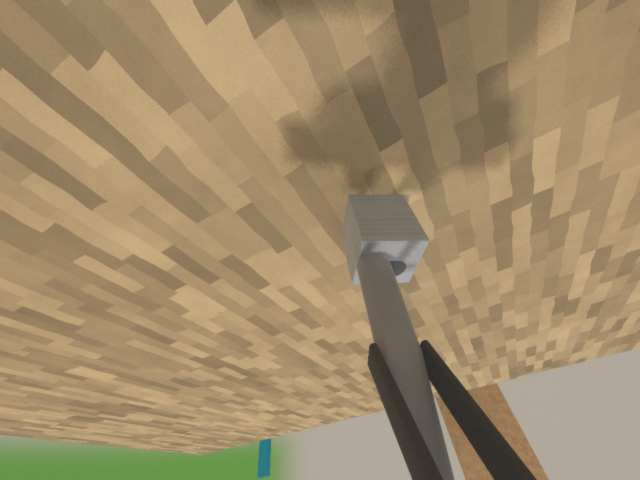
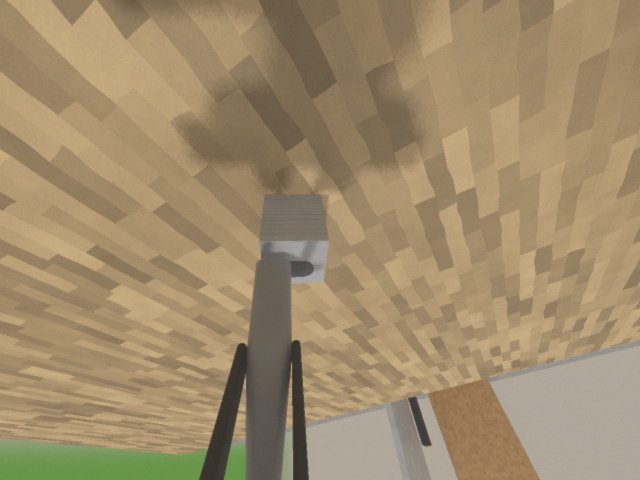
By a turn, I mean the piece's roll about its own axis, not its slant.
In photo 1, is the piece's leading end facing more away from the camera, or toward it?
Away

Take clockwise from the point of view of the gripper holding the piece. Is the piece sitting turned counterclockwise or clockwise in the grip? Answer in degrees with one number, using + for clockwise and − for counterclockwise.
0
